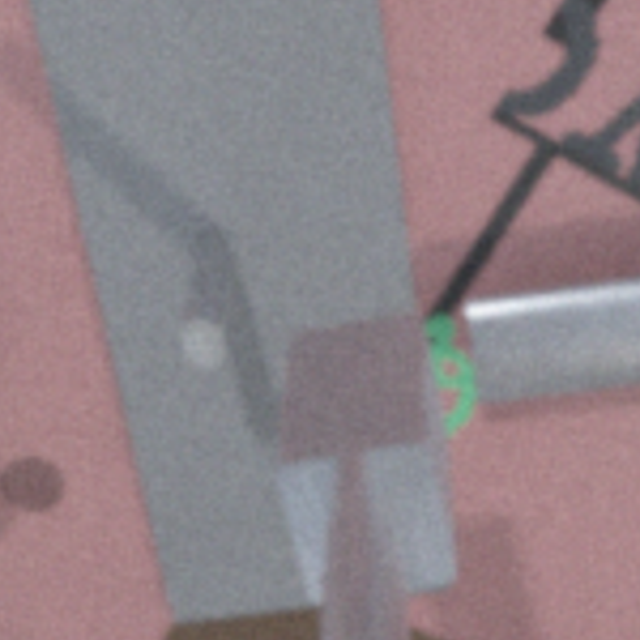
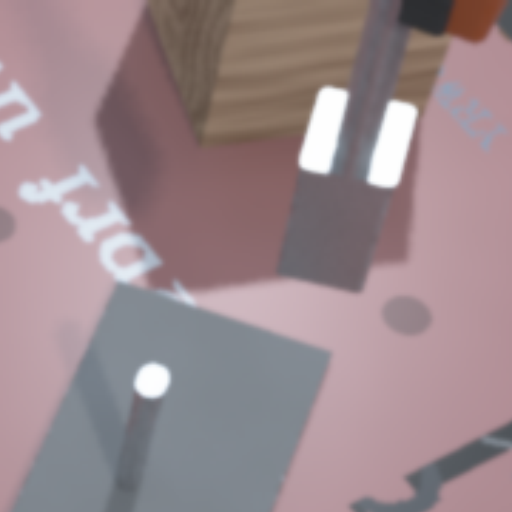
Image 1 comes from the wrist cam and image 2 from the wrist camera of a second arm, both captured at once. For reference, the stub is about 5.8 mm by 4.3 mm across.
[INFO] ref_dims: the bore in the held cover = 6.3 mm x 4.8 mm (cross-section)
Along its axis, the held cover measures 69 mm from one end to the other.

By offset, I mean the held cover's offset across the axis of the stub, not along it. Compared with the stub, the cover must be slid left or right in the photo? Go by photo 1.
Left
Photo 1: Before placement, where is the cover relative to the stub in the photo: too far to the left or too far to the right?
It's too far to the right.
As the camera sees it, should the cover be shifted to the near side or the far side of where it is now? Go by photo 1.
the far side
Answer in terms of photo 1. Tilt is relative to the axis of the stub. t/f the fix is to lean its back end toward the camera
true
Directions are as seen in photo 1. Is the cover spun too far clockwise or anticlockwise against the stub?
anticlockwise
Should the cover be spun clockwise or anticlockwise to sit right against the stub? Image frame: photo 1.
clockwise
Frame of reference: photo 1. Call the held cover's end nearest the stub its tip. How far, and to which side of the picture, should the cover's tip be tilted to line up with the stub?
2.3° to the left
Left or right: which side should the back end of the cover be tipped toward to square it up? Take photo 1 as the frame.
Right
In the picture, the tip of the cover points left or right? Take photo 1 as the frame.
right
